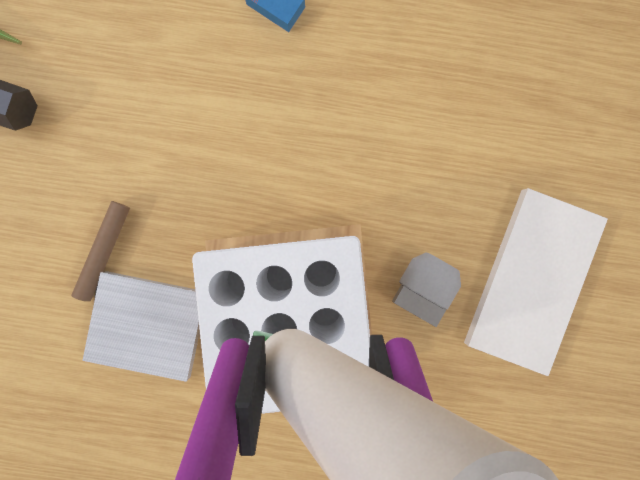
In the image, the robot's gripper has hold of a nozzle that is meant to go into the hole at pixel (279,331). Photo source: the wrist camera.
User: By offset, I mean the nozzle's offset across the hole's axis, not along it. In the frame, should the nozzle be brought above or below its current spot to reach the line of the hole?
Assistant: Below
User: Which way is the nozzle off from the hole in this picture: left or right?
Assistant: left
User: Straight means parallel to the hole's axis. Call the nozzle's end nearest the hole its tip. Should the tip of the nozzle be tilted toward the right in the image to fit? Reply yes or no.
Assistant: yes
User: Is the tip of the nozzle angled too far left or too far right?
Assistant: Too far left
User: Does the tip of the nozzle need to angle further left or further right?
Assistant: Further right
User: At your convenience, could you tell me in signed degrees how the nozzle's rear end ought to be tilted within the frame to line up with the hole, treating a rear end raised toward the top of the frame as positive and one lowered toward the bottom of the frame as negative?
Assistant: -2°
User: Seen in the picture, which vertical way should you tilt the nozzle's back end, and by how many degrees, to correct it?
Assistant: Down, 2°
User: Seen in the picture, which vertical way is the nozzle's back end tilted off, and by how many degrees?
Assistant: Up, 2°
